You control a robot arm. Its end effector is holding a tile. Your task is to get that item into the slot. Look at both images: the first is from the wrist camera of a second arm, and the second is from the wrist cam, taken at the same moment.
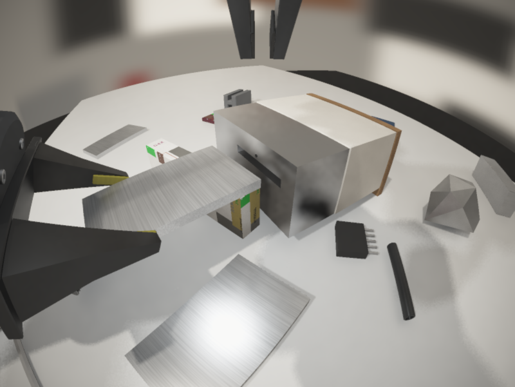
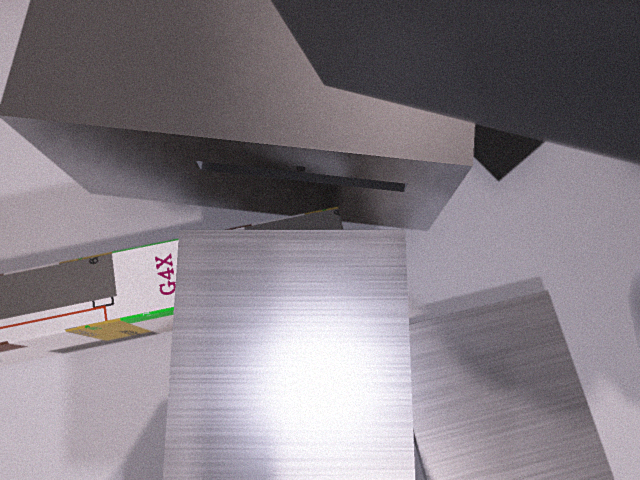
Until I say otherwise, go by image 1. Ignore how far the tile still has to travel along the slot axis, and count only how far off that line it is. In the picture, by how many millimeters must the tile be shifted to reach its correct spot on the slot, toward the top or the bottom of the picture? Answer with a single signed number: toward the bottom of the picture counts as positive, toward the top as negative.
+4.0 mm
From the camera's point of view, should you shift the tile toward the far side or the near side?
The far side
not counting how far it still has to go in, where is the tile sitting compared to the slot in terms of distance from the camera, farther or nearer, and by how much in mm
nearer, 2.8 mm
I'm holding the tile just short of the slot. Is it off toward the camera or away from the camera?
It's off toward the camera.
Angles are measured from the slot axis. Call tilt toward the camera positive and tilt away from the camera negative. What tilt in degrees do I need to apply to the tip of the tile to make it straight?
+5°
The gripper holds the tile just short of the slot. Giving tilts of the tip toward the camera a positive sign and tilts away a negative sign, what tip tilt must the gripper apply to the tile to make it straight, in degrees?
+5°
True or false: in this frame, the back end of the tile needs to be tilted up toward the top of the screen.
True
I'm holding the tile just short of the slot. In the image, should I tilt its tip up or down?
Down
